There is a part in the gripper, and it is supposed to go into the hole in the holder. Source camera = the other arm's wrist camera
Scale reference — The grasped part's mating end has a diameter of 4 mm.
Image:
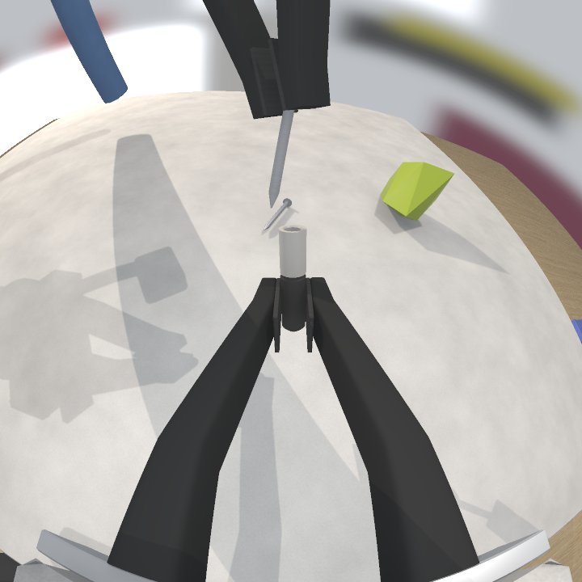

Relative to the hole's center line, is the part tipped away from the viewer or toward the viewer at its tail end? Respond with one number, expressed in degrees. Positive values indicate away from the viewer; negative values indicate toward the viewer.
2

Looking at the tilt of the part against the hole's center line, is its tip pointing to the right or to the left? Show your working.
Tip at (271, 208)
30 mm back along its center line: (285, 130)
If it were straight, that would be at (268, 129)
The difference has a component of 16.1 px to the right
At about 2.79 px/mm, that's 16.1 / 2.79 = 5.8 mm
Its tail end leans asin(5.8 / 30) = 11° that way, so its tip points to the left
Answer: Left

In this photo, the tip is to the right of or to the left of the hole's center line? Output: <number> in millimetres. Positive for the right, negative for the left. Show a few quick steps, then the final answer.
Tip at (271, 208), hole at (292, 228)
Gap along the axis ≈ 7.0 mm
Pushed straight in, it lands at (271, 225)
Its miss has a component of 20.5 px to the left
Scale that way ≈ 2.63 px/mm
Offset = 20.5 / 2.63 = 7.8 mm
Answer: -7.8

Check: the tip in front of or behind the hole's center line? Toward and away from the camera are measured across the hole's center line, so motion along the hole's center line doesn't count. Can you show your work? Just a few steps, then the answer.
Tip at (271, 208), hole at (292, 228)
Gap along the axis ≈ 7.0 mm
Pushed straight in, it lands at (271, 225)
Its miss has a component of 3.6 px away from the viewer
Scale that way ≈ 0.74 px/mm
Offset = 3.6 / 0.74 = 4.9 mm
Answer: Behind
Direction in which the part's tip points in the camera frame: [-0.18, 0.88, 0.45]
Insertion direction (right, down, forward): [0.01, 0.87, 0.50]
